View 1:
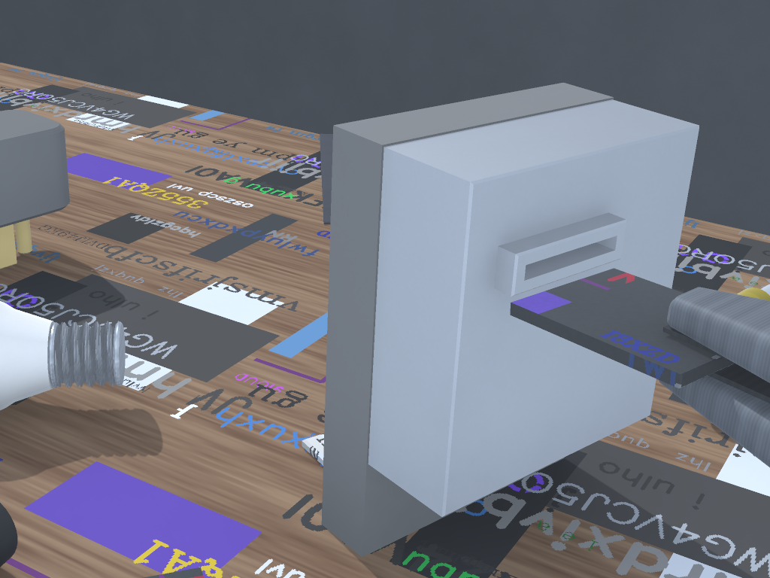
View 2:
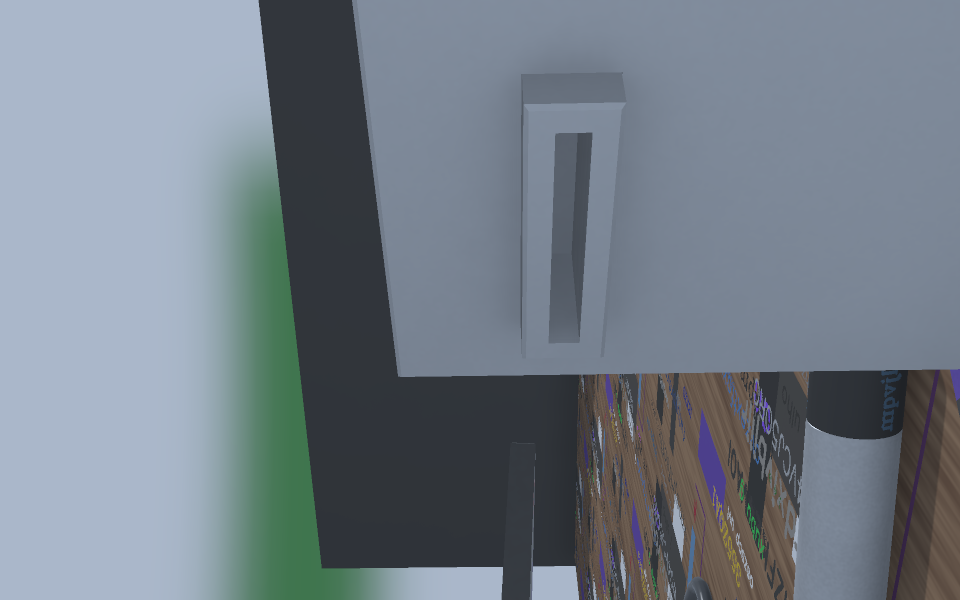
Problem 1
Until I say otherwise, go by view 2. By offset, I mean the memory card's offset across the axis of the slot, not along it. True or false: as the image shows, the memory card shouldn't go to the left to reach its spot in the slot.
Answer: True
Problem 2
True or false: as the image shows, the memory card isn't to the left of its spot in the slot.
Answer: False
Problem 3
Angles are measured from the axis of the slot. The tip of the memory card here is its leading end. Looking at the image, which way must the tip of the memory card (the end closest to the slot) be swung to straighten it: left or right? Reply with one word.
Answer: left
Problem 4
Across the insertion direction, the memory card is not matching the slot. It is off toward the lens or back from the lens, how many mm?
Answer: Back from the lens, 20 mm.
